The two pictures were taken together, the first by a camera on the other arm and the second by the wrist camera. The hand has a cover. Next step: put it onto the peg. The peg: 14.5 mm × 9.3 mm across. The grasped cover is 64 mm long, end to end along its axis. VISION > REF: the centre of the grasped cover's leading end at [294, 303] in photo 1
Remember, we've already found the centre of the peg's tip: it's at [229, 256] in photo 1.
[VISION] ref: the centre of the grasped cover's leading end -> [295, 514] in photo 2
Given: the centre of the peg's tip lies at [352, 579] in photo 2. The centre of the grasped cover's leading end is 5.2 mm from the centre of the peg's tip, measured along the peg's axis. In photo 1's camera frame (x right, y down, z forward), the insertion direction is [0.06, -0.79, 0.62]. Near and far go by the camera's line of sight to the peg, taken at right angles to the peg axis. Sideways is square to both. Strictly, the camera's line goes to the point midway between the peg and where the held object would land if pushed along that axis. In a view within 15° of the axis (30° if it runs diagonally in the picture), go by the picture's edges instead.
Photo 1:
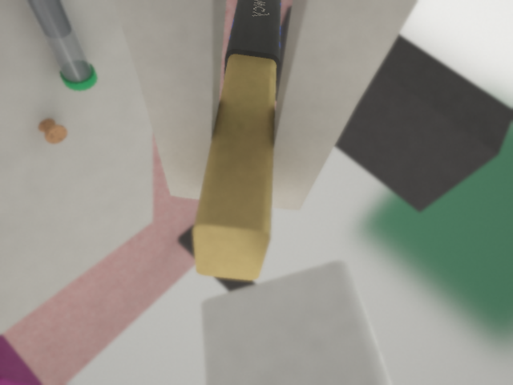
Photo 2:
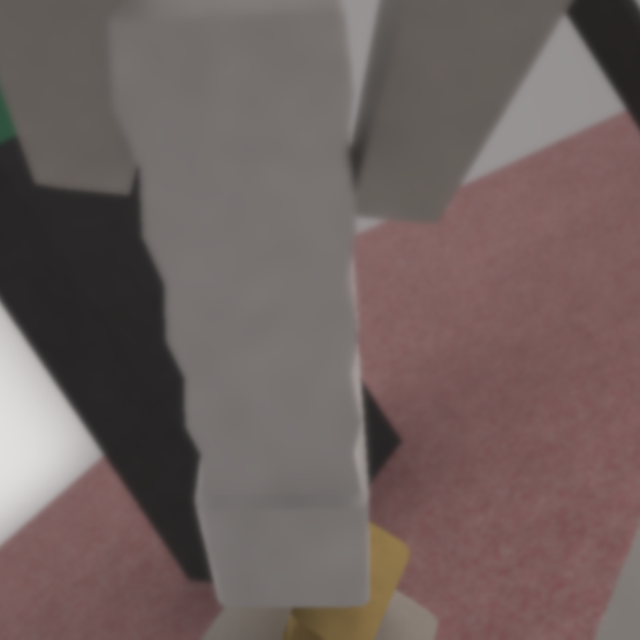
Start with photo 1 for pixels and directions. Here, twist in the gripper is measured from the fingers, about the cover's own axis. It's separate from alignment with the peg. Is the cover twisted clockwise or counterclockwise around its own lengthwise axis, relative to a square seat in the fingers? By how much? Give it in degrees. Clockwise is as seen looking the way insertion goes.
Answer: clockwise, 1.0°
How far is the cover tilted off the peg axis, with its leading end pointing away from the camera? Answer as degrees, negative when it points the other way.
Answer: -2.4
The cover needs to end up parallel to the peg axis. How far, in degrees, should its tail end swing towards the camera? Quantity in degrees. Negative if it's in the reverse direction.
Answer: 2.4
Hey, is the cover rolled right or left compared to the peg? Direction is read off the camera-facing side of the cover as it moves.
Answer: left
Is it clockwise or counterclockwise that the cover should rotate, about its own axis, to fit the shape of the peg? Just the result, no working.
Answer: clockwise
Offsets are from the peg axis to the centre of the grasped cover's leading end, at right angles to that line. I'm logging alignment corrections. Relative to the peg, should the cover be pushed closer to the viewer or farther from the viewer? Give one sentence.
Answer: It should be pushed closer to the viewer.
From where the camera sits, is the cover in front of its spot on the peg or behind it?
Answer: behind
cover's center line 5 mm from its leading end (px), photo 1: [303, 346]
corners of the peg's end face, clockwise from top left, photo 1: [192, 223], [272, 232], [257, 281], [196, 274]
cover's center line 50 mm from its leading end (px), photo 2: [254, 140]
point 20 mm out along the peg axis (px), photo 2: [388, 498]
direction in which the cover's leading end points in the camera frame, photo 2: [0.07, 0.82, 0.57]
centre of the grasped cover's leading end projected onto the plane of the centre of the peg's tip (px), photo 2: [289, 534]
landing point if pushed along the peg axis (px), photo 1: [293, 265]
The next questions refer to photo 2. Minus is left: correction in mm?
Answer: 8.6 mm
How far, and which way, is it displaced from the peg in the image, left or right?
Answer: 8.6 mm left
